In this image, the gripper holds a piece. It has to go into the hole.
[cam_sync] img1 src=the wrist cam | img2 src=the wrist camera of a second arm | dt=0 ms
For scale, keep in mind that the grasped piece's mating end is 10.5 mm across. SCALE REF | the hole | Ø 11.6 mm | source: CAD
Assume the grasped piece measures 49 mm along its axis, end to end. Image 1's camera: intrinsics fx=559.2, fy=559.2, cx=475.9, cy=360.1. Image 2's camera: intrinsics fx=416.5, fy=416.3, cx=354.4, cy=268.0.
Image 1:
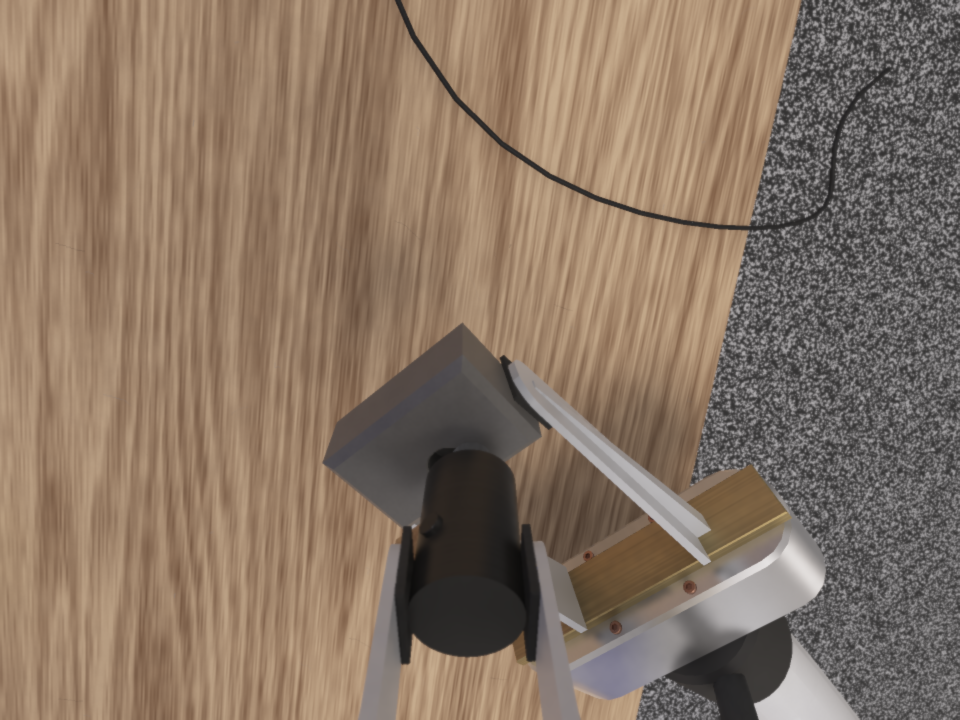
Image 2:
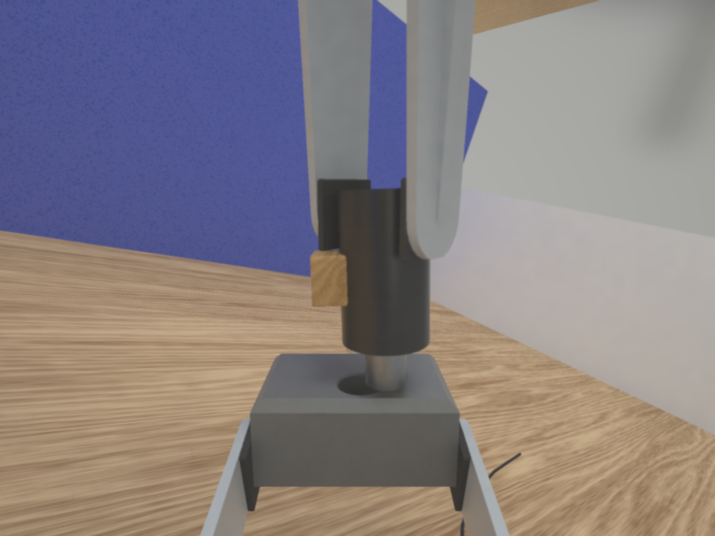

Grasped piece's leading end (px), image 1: (471, 457)
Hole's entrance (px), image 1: (449, 466)
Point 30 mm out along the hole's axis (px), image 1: (447, 552)
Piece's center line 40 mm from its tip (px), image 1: (467, 580)
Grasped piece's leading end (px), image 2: (386, 382)
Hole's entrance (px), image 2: (360, 383)
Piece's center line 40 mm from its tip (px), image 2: (384, 226)
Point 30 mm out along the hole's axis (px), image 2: (360, 270)
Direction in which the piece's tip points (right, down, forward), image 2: [0.03, 0.98, 0.17]
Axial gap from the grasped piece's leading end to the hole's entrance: 0.8 mm
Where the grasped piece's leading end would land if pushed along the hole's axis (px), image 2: (386, 385)
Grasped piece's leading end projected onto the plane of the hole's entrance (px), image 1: (471, 455)

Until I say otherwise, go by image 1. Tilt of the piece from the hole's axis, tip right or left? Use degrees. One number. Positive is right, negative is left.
2

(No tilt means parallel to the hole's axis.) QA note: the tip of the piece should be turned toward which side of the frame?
Left

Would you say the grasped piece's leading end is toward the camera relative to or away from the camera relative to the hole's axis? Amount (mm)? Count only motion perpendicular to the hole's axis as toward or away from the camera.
Toward, 3.5 mm

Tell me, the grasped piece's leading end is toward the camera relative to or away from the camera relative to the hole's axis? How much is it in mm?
Toward, 3.5 mm

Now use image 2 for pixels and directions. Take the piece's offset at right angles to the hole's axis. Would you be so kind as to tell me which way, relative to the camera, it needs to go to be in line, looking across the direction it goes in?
Away from the camera

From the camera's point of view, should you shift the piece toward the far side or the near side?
The far side
